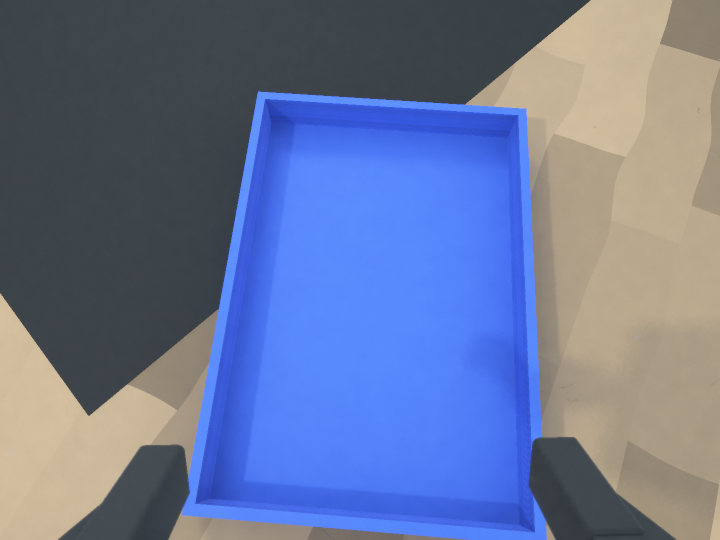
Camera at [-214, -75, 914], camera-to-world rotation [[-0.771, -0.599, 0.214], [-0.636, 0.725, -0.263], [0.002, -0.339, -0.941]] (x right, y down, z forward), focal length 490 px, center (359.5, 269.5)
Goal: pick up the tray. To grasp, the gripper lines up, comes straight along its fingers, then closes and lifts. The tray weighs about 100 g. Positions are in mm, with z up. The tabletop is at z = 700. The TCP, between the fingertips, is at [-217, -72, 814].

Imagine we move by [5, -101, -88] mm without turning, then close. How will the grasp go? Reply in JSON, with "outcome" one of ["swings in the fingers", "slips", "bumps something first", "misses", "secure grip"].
{"outcome": "misses"}

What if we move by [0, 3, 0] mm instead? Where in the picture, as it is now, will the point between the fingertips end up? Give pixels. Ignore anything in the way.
[348, 480]

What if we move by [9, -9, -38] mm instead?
[354, 409]
